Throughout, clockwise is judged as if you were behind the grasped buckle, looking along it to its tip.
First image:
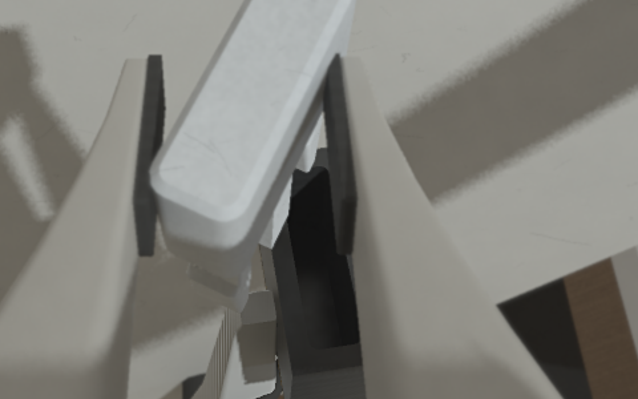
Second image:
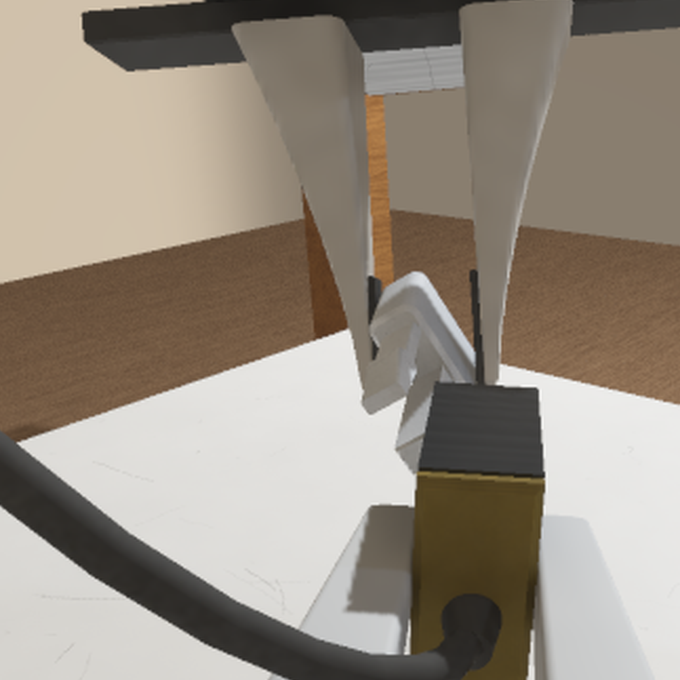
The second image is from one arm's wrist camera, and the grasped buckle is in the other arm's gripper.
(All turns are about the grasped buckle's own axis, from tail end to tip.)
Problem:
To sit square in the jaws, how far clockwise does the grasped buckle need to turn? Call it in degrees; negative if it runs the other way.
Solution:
-26
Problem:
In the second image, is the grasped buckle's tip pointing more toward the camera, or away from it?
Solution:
toward
